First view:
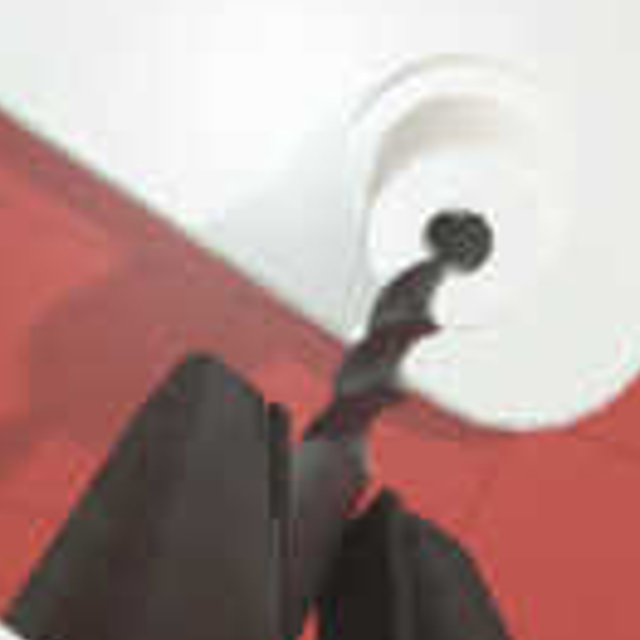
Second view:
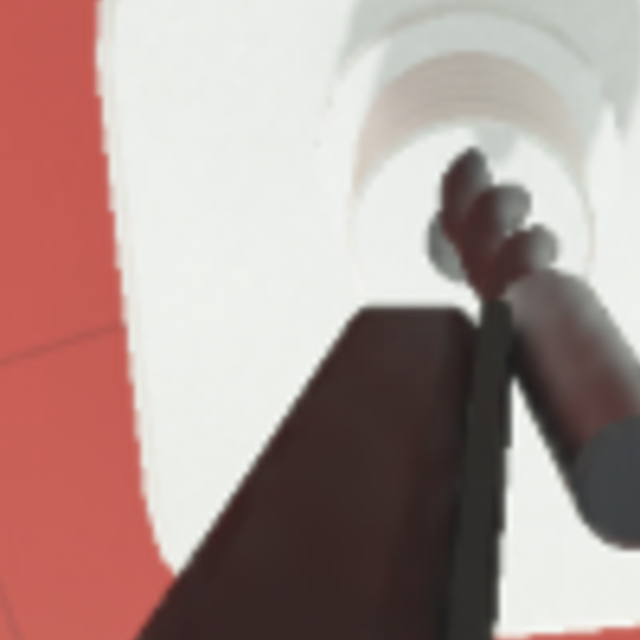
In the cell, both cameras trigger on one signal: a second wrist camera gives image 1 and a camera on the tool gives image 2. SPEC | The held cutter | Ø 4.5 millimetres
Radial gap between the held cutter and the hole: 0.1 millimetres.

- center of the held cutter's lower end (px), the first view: [423, 284]
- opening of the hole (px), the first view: [457, 241]
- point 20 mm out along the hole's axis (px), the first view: [451, 343]
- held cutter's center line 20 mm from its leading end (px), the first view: [365, 399]
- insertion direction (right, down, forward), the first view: [0.05, -0.29, 0.96]
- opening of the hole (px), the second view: [471, 241]
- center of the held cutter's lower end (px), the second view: [474, 191]
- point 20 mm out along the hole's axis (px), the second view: [475, 371]
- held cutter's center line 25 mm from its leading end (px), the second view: [531, 293]
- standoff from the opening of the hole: 2.0 mm
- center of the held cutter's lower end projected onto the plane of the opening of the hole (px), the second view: [473, 180]
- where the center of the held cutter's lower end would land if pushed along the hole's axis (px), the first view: [424, 275]
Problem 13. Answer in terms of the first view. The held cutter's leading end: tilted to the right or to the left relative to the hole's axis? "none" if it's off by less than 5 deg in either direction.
right
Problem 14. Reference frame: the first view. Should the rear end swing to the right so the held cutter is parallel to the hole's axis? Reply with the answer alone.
yes
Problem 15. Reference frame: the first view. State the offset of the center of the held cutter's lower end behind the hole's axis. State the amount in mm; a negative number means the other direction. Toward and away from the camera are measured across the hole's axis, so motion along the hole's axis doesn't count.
2.5
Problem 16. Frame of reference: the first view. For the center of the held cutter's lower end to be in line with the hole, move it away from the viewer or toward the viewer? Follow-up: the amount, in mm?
2.5 mm toward
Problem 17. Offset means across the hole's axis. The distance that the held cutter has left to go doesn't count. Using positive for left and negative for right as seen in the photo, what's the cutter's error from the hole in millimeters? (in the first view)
+1.9 mm
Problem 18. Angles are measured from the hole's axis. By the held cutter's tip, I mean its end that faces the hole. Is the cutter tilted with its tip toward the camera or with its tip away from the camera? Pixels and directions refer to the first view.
It's tilted 2° with its tip toward the camera.
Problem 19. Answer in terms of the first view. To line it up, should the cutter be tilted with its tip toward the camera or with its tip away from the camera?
Tilt it 2° with its tip away from the camera.
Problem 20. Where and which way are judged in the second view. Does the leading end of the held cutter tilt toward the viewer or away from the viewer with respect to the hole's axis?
away
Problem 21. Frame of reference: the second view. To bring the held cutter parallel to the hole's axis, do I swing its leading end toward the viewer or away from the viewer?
toward
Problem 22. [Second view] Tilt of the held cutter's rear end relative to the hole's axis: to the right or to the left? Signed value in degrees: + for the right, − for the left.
5
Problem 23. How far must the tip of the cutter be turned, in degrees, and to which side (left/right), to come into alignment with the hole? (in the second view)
5 degrees, right
